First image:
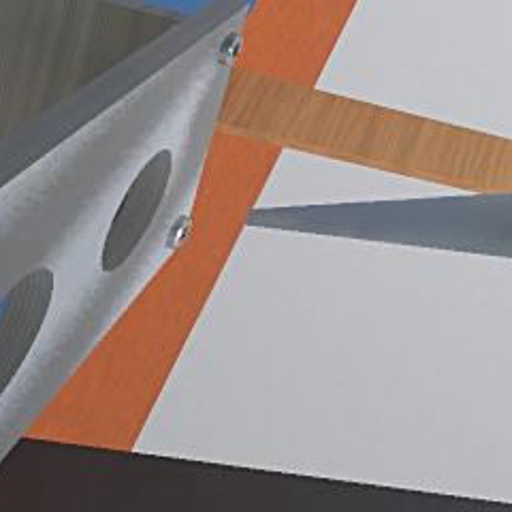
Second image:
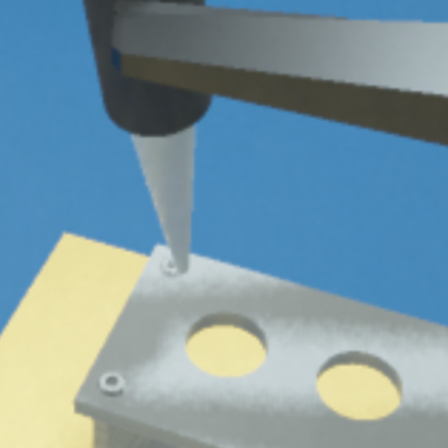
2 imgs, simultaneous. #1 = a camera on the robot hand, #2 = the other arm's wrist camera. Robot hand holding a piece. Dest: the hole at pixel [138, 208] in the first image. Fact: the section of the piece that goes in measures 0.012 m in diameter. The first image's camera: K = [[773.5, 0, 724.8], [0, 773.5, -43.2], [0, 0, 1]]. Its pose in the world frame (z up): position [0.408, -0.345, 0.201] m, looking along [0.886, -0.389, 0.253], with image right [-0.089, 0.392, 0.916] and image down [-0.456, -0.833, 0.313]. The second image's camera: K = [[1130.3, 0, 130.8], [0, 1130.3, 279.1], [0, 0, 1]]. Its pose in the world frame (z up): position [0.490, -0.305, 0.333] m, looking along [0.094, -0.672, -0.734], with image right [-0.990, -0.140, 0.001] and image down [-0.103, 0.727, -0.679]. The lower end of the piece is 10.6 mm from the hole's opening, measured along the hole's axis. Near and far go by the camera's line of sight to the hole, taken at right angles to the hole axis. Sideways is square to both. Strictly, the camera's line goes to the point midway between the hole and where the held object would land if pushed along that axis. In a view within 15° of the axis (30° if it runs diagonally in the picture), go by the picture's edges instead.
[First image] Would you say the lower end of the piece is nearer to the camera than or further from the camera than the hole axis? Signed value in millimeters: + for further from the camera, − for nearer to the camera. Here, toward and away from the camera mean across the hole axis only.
13
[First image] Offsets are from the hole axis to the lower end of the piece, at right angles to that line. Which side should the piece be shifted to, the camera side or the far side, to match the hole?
The camera side, 13 mm.
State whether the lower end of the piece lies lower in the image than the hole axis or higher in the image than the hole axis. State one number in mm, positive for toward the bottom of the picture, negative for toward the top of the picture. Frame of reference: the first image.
-2
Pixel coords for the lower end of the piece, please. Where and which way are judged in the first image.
[247, 217]
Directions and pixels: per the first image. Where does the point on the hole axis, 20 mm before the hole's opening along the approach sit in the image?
[297, 241]
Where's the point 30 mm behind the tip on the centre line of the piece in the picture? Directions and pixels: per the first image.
[454, 222]
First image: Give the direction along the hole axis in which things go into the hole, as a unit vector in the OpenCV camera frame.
[-0.92, -0.31, -0.25]
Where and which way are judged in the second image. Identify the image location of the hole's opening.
[226, 344]
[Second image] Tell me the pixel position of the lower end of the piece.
[183, 268]
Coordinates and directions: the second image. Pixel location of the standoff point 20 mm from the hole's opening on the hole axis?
[233, 272]
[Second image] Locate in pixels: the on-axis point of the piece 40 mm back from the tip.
[163, 129]
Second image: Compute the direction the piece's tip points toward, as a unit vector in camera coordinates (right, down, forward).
[0.12, 0.55, 0.83]
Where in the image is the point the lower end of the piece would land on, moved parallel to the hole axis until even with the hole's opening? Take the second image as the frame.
[181, 305]
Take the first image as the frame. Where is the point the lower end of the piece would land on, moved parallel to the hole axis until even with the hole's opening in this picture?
[171, 200]
